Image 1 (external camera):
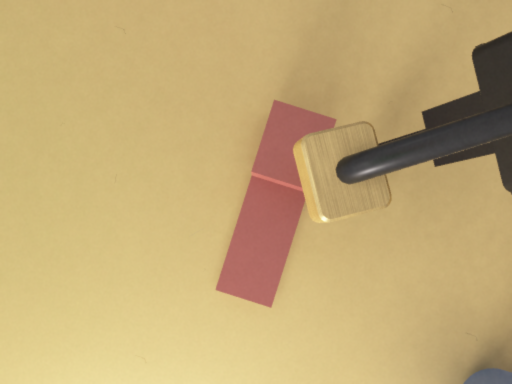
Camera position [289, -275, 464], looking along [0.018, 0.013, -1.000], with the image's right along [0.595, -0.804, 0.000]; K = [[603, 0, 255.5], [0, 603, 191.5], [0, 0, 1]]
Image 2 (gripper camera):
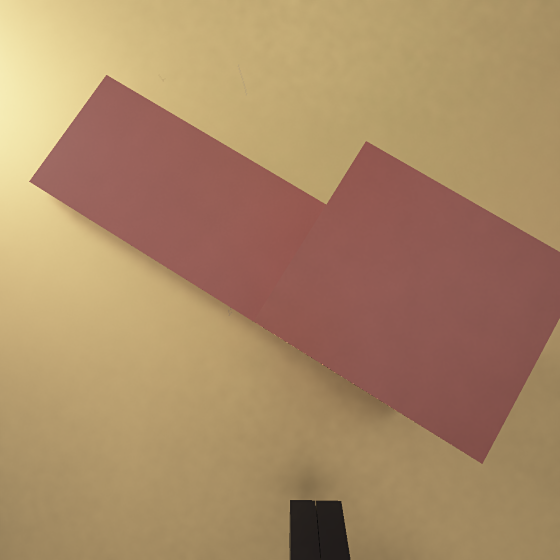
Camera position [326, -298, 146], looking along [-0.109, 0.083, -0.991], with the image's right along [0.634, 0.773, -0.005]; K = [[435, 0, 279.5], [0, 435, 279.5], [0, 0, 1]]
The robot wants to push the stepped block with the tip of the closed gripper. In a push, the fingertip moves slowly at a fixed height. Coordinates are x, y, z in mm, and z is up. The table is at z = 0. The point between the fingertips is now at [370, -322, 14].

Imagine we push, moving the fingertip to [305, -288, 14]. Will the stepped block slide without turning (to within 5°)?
No

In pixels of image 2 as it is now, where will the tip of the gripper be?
[265, 267]
